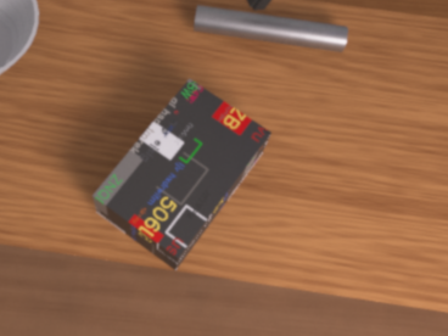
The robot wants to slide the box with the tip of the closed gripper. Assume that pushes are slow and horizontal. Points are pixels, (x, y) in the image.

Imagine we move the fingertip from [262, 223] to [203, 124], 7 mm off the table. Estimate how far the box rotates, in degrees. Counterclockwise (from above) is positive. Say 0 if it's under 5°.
40
